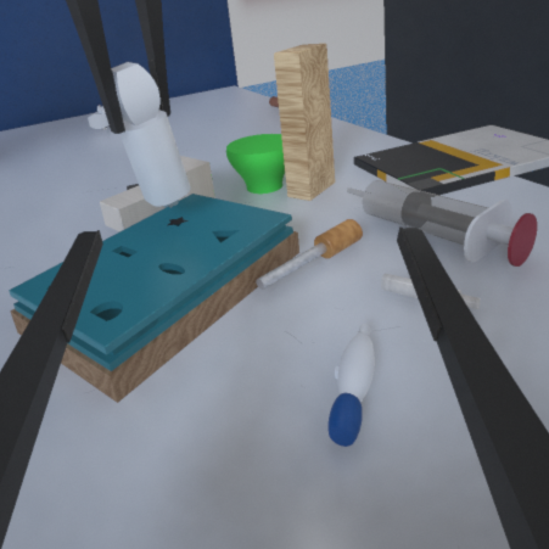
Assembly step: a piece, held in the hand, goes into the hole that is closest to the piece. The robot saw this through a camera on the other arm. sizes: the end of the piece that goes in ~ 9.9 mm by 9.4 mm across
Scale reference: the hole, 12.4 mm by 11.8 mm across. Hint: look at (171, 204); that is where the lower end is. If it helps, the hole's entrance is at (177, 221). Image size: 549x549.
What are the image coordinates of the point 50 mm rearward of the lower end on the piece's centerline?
(140, 117)
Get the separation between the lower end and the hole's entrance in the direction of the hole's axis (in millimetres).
10.7 mm
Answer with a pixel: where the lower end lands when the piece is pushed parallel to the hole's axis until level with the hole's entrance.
(175, 222)
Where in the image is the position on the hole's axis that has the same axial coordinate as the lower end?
(173, 203)
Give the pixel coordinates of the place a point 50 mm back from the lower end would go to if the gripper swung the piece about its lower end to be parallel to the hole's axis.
(153, 111)
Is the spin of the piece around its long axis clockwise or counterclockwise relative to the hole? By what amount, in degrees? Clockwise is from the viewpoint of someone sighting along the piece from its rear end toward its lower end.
Hard to tell from this view: somewhere between 40° clockwise and 9° clockwise. I'd look again from closer, or from another side.
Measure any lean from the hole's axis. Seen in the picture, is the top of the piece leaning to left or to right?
left
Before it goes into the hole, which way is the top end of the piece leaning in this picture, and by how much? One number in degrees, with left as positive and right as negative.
8°
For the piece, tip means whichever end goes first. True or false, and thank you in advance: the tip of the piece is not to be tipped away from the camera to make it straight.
True
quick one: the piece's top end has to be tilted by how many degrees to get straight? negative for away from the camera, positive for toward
-6°
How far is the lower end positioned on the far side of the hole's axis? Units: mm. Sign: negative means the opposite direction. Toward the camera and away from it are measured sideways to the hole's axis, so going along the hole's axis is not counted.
-1.0
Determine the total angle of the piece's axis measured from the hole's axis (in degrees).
10°
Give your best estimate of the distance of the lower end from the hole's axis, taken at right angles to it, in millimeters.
1.5 mm
